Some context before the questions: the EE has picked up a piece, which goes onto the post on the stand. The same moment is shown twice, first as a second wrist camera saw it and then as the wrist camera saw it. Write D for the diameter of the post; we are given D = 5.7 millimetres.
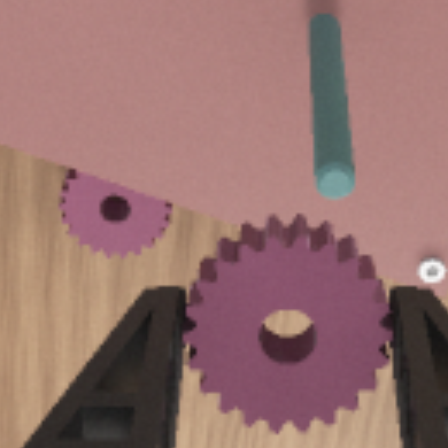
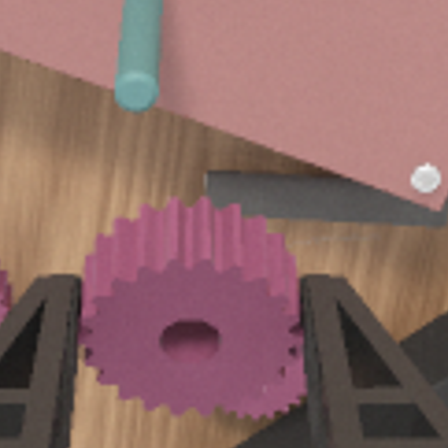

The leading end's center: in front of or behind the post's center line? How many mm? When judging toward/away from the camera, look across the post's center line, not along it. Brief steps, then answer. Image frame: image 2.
Image 2: leading end at (190, 279), post at (136, 94)
Image 1: leading end at (287, 310), post at (335, 183)
Let g be the gap along the axis, d the offset away from image 2's camera, and s the offset to the right in image 2
s ≈ 6.9 mm
In image 2 it looks 18.8 mm out along the axis: 0.39 g + 0.92 d - 0.04 s = 18.8
In image 1 it looks 13.9 mm out along the axis: 0.46 g - 0.88 d - 0.1 s = 13.9
Solving: g = 39.4 mm, d = 4.0 mm
Final answer: Behind, 4.0 mm

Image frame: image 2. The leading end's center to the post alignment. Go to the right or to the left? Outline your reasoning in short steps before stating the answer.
Leading end at (190, 279), post at (136, 94)
Gap along the axis ≈ 39.9 mm
Pushed straight on, it lands at (189, 124)
Its miss has a component of 54.5 px to the right
Scale that way ≈ 7.88 px/mm
Offset = 54.5 / 7.88 = 6.9 mm
Final answer: Left

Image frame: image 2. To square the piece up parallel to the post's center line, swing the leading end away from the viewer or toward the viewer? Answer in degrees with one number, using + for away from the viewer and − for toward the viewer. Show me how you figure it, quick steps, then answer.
Leading end at (190, 279)
10 mm back along its center line: (190, 347)
If it were straight, that would be at (191, 328)
The difference has a component of 20.0 px away from the viewer
At about 8.52 px/mm, that's 20.0 / 8.52 = 2.3 mm
Its tail end leans asin(2.3 / 10) = 13° that way, so its leading end points toward the viewer
Final answer: +13
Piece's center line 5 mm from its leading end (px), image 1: (287, 324)
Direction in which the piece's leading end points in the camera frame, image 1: [0.00, -0.31, 0.95]
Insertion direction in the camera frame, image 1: [0.00, -0.53, 0.85]
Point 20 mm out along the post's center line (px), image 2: (131, 162)
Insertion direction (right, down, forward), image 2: [0.00, -0.50, 0.87]
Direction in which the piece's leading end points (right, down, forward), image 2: [0.00, -0.69, 0.72]
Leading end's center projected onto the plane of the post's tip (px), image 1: (286, 156)

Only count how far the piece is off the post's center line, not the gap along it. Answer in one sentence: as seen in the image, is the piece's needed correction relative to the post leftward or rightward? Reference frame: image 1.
Its needed correction is rightward.

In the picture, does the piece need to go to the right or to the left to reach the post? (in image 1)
It needs to go to the right.
